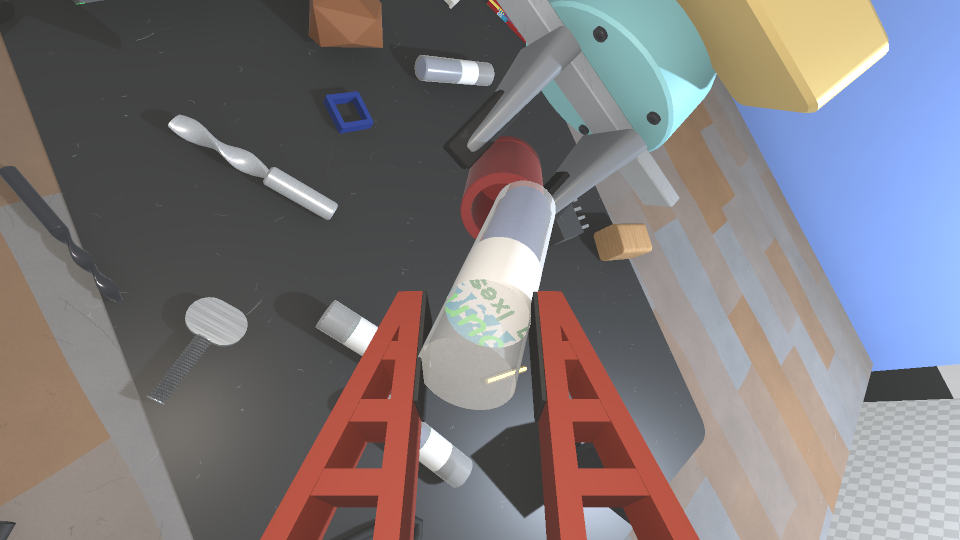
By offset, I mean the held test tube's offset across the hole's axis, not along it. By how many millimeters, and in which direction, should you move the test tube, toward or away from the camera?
8.3 mm away from the camera
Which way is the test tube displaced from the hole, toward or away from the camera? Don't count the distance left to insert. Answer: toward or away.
toward
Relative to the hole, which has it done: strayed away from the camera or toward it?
toward
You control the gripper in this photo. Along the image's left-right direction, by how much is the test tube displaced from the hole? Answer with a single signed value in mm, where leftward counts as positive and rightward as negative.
-6.9 mm
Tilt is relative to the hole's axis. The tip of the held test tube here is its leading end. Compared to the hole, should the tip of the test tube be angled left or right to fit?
Left.
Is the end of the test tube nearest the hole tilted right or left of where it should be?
right
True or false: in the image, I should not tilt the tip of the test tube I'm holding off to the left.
False
